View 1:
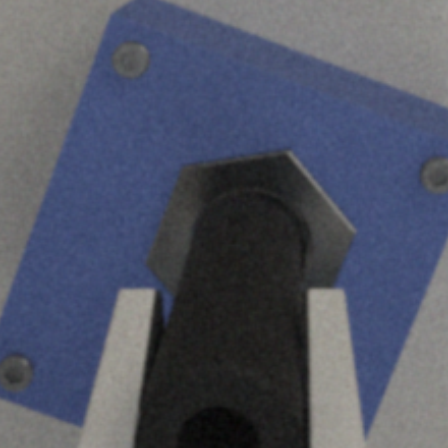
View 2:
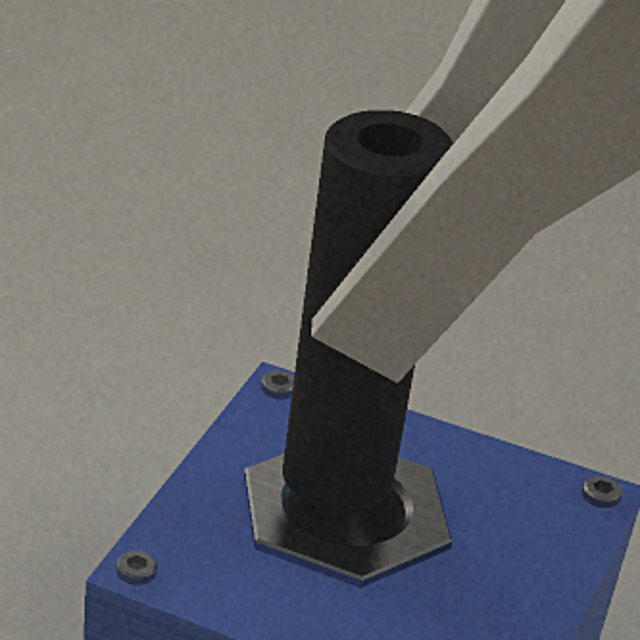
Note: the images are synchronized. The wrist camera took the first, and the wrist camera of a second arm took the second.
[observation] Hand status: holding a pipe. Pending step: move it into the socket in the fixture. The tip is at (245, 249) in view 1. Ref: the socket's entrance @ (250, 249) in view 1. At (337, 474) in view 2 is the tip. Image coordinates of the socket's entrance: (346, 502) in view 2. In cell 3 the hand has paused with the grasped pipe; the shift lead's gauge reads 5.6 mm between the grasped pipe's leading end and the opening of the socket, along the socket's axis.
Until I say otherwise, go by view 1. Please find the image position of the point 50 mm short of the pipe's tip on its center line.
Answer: (222, 415)
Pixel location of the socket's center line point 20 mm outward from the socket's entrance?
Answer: (244, 299)
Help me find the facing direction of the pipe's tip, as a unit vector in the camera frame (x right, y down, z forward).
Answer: [0.00, -0.11, 0.99]
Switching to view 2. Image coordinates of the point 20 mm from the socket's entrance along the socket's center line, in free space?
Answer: (363, 397)
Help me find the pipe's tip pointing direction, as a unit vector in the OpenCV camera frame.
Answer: [-0.02, 0.74, 0.67]
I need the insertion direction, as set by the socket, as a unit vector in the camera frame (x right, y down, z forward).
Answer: [-0.02, 0.74, 0.67]
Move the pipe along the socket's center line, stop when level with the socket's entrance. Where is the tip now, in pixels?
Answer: (333, 503)
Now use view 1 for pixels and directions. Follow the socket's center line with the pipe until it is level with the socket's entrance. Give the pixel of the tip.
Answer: (247, 236)
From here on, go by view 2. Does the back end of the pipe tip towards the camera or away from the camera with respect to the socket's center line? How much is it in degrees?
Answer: 0 deg
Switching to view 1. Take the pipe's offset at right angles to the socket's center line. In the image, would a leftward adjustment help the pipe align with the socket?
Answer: No
